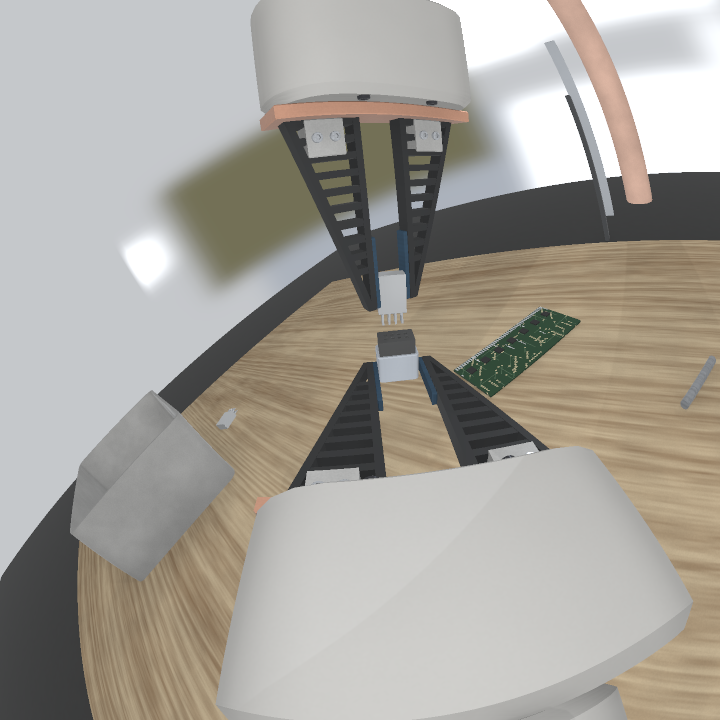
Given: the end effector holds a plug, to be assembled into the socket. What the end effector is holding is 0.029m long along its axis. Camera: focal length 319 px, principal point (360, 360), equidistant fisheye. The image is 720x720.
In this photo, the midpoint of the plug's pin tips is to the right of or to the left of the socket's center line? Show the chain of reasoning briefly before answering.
Tip at (392, 322), socket at (395, 336)
Gap along the axis ≈ 0.4 mm
Pushed straight in, it lands at (392, 323)
Its miss has a component of 2.5 px to the left
Scale that way ≈ 1.87 px/mm
Offset = 2.5 / 1.87 = 1.3 mm
Answer: left

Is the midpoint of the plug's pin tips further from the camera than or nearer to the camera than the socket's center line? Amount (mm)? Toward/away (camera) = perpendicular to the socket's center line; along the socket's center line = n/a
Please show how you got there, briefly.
Tip at (392, 322), socket at (395, 336)
Gap along the axis ≈ 0.4 mm
Pushed straight in, it lands at (392, 323)
Its miss has a component of 12.9 px further from the camera
Scale that way ≈ 0.9 px/mm
Offset = 12.9 / 0.9 = 14.3 mm
Answer: further, 14.3 mm

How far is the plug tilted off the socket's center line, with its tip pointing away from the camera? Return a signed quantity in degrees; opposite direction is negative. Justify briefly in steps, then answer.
If it were straight, the plug would be seen about 62° from end-on
It's seen about 64° from end-on
Its rear end leans 64 - 62 = 2° further from the camera, so its tip points nearer to the camera
Answer: -2

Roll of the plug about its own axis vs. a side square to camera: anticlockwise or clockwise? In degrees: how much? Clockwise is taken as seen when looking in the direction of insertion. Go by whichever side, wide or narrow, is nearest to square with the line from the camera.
anticlockwise, 7°

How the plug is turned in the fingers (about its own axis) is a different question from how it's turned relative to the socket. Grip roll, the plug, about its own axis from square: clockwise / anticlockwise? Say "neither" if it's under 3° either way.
clockwise

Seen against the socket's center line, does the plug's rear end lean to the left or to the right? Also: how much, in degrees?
right, 1°
